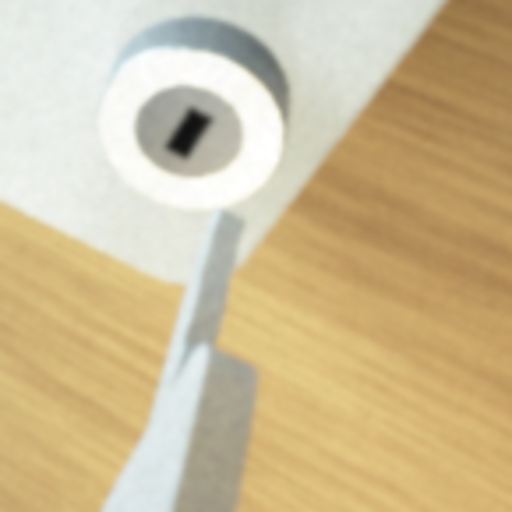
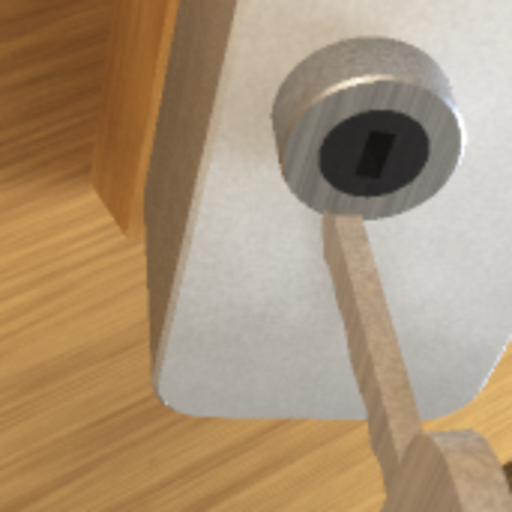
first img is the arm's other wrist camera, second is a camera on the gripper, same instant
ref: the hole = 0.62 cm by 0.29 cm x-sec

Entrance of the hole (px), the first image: (188, 133)
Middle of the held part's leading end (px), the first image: (226, 218)
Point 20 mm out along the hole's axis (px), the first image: (157, 251)
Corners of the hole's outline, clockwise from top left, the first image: (190, 105), (215, 117), (187, 160), (163, 147)
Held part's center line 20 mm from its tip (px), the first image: (193, 348)
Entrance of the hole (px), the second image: (374, 154)
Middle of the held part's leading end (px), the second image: (336, 215)
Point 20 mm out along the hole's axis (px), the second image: (412, 291)
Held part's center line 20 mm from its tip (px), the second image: (381, 382)
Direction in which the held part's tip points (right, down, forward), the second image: [-0.26, -0.76, 0.59]
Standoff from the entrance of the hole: 10 mm
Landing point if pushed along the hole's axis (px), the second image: (320, 147)
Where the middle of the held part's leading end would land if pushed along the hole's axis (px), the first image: (237, 159)
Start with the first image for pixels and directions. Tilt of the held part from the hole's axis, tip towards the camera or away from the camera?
Away
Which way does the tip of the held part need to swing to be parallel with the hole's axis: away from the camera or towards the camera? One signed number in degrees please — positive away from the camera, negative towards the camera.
-3.4
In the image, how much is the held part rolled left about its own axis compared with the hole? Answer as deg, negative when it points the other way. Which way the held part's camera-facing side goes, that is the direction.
5.6
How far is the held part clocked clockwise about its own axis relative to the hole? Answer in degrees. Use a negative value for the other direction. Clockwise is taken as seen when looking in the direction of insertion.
-5.6
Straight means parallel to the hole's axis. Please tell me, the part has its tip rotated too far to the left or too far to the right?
Too far to the right.
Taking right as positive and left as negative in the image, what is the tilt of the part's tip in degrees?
2.1°
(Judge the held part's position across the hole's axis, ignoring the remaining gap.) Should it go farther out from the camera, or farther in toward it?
Farther in toward the camera, 2 mm.
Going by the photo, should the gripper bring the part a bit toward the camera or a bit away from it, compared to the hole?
A bit toward the camera, 2 mm.
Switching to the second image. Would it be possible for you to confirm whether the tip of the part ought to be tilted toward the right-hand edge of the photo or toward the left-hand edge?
It ought to be tilted toward the right-hand edge.
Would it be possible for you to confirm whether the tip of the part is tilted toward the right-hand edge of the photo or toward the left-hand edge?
It is tilted toward the left-hand edge.
